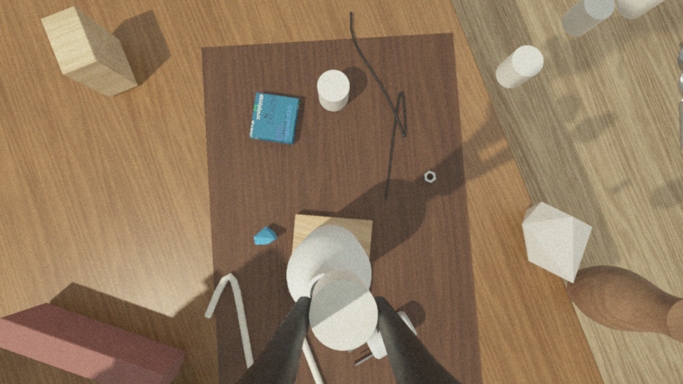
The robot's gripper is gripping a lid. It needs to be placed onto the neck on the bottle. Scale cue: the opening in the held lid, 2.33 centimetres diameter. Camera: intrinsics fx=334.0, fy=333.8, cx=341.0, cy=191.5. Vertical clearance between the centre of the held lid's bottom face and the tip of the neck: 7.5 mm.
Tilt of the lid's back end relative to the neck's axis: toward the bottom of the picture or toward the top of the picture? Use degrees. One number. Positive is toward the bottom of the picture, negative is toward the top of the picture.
-2
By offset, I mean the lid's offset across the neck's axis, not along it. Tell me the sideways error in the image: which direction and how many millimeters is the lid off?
Right, 6 mm
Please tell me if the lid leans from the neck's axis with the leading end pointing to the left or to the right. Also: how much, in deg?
left, 1°
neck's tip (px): [327, 294]
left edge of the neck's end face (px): [306, 294]
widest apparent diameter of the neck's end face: 42 px
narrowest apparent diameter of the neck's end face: 41 px
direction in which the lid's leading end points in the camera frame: [-0.04, 0.08, 1.00]
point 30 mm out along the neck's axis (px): [325, 313]
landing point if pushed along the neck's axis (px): [340, 293]
